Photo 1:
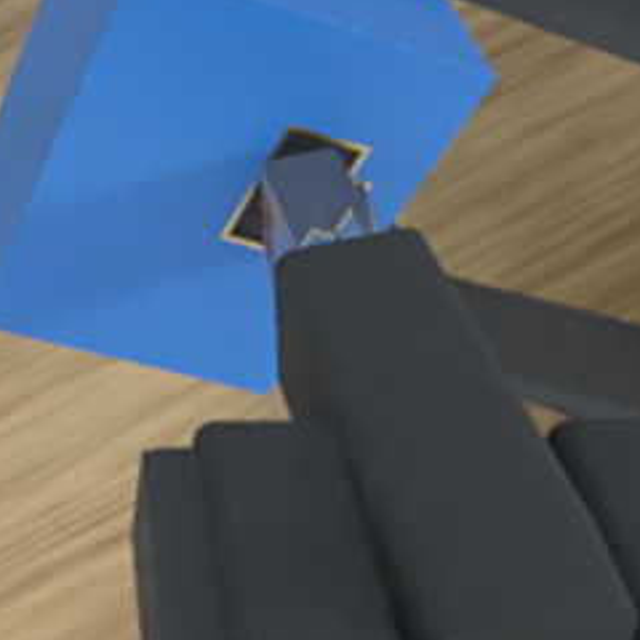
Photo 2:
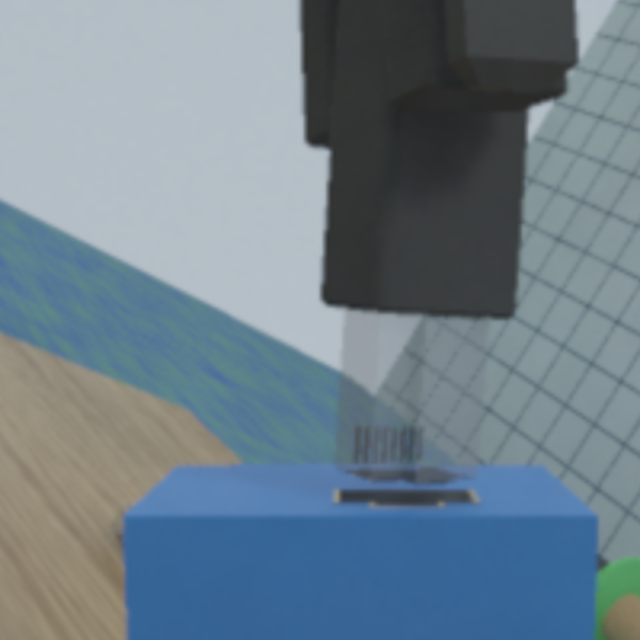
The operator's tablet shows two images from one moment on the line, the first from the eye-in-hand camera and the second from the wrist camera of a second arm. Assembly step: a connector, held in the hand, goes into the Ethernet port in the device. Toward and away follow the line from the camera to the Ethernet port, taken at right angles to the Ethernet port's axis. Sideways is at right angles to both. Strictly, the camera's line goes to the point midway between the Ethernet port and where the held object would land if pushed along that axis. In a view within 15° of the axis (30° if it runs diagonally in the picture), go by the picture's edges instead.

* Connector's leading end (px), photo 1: (297, 207)
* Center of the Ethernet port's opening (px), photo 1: (293, 194)
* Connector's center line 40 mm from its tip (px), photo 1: (457, 549)
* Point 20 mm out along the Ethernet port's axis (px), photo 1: (344, 342)
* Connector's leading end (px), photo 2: (405, 474)
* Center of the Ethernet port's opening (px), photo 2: (405, 496)
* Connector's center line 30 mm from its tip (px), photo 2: (427, 150)
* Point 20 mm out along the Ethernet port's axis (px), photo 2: (406, 280)
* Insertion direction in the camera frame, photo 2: [0.00, 0.99, 0.17]
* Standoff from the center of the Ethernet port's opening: 2 mm
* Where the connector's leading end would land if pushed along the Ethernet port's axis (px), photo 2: (405, 496)
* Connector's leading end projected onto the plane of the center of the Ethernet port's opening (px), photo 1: (293, 194)

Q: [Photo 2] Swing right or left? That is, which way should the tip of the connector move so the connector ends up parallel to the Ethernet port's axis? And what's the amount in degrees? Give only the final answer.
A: Right, 3.7°

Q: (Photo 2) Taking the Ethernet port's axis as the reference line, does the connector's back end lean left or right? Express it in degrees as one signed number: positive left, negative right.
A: -3.7

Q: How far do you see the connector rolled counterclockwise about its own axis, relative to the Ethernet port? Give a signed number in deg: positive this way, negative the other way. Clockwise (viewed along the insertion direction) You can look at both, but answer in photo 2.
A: 30.0

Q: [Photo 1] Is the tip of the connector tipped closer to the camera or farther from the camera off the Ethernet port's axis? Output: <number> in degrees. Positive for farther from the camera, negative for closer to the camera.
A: 1.6

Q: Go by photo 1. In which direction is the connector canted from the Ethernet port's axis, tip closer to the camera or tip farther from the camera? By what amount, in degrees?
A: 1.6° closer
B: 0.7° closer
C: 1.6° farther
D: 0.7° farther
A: C
